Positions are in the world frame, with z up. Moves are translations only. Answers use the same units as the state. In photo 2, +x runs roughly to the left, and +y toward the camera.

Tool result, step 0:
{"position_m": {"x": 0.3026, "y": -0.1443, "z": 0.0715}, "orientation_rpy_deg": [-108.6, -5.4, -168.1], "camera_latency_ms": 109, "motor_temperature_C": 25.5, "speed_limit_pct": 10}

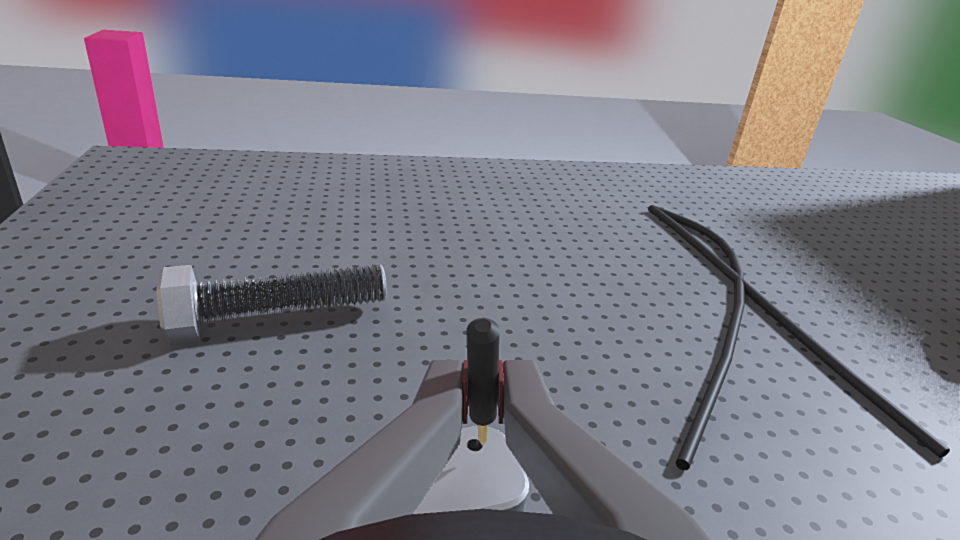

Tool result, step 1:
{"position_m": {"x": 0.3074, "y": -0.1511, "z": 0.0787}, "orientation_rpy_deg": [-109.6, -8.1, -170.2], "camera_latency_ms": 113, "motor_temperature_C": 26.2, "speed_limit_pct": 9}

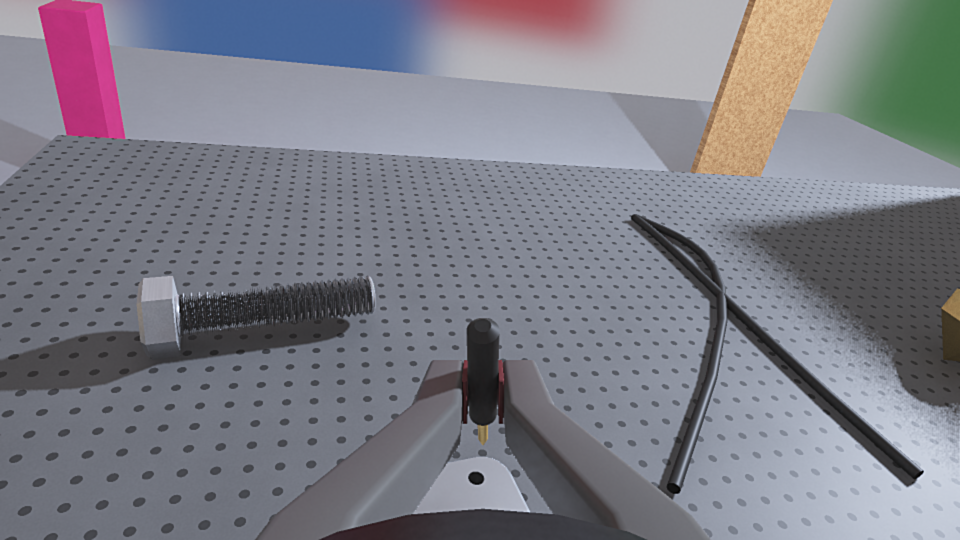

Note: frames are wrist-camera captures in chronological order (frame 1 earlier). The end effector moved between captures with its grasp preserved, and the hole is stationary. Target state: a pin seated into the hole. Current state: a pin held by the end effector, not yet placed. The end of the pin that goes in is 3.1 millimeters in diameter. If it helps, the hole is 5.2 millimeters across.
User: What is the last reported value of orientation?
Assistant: [-109.6, -8.1, -170.2]

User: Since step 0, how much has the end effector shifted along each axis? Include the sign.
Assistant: {"x": 0.0048, "y": -0.0068, "z": 0.0072}

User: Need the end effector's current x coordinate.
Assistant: 0.3074

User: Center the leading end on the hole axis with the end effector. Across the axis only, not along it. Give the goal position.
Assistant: {"x": 0.3074, "y": -0.1488, "z": 0.0787}
